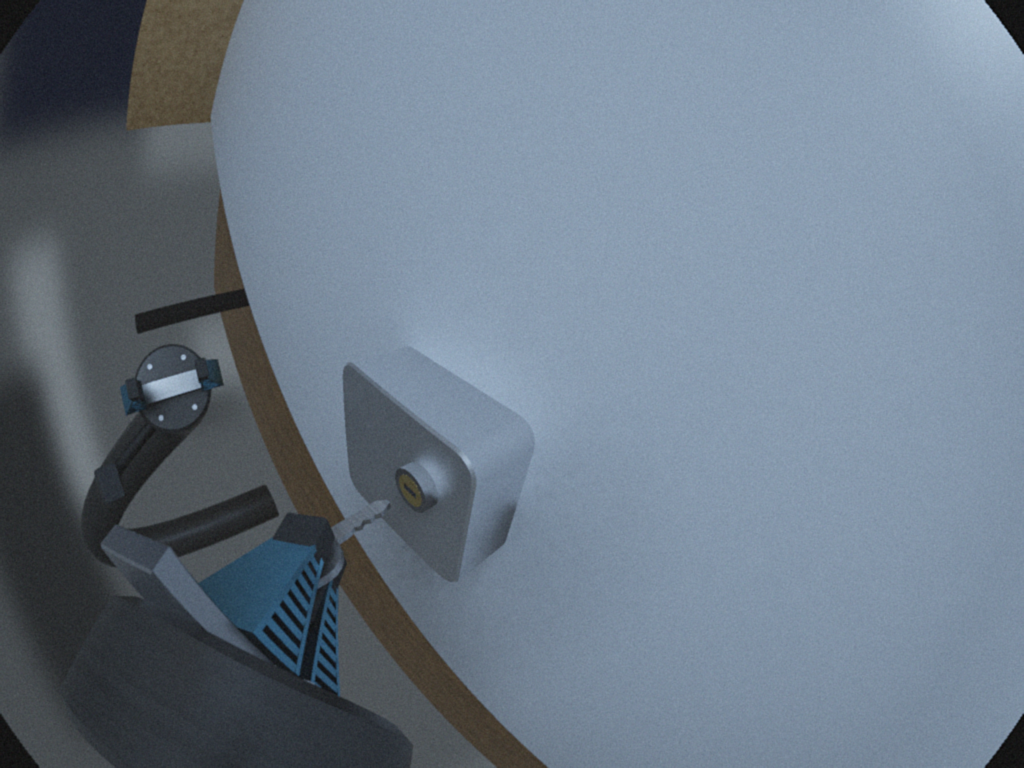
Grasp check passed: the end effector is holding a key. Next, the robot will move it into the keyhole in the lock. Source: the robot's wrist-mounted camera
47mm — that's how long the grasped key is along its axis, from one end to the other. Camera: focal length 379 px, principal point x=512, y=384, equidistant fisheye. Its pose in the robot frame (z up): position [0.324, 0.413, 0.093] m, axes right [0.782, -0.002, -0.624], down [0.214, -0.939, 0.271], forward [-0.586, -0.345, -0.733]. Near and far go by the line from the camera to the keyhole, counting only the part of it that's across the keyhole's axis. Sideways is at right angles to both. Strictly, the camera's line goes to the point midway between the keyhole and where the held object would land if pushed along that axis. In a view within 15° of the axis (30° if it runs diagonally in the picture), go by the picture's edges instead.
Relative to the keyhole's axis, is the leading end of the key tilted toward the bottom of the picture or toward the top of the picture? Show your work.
Leading end at x=388, y=503
10 mm back along its center line: x=363, y=518
If it were straight, that would be at x=363, y=516
The difference has a component of 1.7 px toward the bottom of the picture
At about 3.18 px/mm, that's 1.7 / 3.18 = 0.5 mm
Its rear end leans asin(0.5 / 10) = 3° that way, so its leading end points toward the top of the picture
Final answer: Up
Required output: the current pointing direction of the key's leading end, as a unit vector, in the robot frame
[0.04, 0.10, -0.99]
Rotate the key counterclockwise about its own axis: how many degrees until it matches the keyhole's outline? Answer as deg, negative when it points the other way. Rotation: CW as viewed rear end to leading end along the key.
-10
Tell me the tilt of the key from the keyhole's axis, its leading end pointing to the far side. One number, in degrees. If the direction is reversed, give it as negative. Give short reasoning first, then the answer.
Leading end at x=388, y=503
10 mm back along its center line: x=363, y=518
If it were straight, that would be at x=363, y=516
The difference has a component of 0.9 px to the far side
At about 0.94 px/mm, that's 0.9 / 0.94 = 1.0 mm
Its rear end leans asin(1.0 / 10) = 6° that way, so its leading end points to the near side
Final answer: -6
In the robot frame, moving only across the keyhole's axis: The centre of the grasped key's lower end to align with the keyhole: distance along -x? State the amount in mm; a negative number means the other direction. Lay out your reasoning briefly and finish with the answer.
Move toward the bottom of the picture ≈ -0.2 mm, along [0.64, -0.77, 0.00]
Move to the far side ≈ -0.1 mm, along [-0.77, -0.64, 0.00]
x: -0.2 × 0.64 + -0.1 × -0.77 = -0.1 mm
Final answer: 0.1
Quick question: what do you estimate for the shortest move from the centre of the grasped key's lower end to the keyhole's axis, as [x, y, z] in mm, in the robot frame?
[0.0, 0.2, 0.0]
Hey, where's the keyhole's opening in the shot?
x=410, y=490
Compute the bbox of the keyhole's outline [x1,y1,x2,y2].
[403, 482, 416, 499]
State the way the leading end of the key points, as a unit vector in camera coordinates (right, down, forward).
[0.65, -0.36, 0.67]
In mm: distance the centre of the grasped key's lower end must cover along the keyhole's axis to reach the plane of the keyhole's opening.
9.2 mm
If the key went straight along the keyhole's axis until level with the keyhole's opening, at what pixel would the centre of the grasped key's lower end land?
x=410, y=491
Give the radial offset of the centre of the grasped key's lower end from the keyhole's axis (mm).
0.2 mm
